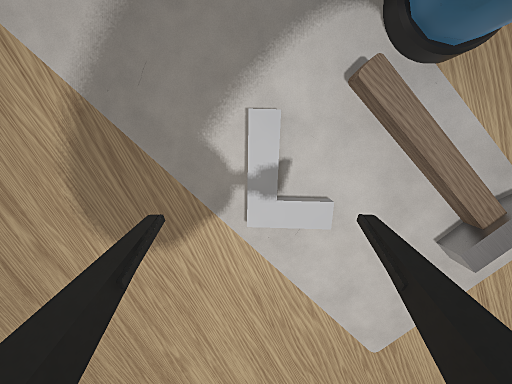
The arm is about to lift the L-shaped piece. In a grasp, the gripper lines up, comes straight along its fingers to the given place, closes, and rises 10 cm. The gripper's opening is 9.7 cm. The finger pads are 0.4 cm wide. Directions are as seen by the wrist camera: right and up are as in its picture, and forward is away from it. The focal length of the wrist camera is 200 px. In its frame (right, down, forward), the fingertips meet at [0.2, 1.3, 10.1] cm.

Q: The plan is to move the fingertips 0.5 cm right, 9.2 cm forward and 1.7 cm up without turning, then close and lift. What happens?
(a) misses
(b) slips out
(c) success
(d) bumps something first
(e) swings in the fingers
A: c

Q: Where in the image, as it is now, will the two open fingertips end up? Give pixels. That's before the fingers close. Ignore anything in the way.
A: [213, 187] and [313, 187]

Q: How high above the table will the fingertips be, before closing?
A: 0.4 cm

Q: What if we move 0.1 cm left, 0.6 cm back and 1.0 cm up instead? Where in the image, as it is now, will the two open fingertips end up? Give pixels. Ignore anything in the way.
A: [156, 198] and [360, 197]

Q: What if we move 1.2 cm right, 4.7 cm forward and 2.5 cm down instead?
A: [209, 241] and [340, 242]

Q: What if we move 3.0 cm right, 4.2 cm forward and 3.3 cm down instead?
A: [233, 256] and [369, 256]

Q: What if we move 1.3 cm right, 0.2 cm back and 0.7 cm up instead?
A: [188, 204] and [384, 203]
